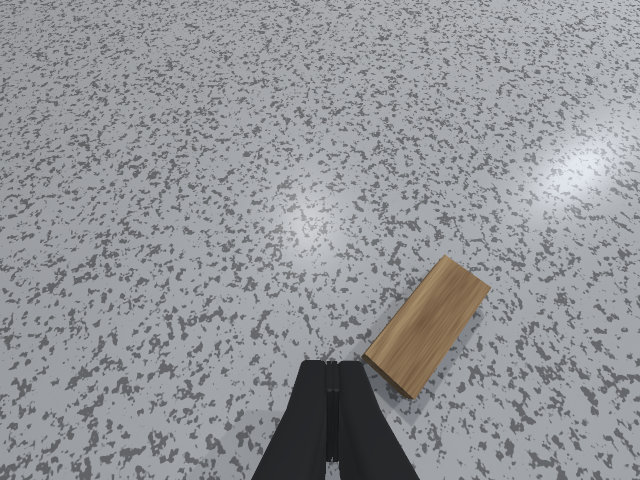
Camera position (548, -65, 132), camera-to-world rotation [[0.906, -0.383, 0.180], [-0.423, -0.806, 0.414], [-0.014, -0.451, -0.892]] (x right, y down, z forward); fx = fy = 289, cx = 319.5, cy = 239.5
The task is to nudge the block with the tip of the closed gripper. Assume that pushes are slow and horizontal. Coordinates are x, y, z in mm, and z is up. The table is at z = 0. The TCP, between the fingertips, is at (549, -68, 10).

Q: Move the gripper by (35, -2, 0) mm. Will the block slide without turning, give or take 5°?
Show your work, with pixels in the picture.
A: The push goes from (331, 391) to (412, 353).
In the picture, it goes mostly right.
The center of mass is at (425, 322).
The push's line passes below the center of mass.
Pushing right, below the center of mass, turns it counterclockwise.
Answer: No.

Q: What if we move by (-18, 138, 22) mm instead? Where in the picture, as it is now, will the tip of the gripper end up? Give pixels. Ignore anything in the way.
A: (176, 121)

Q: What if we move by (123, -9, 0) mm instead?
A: (592, 278)
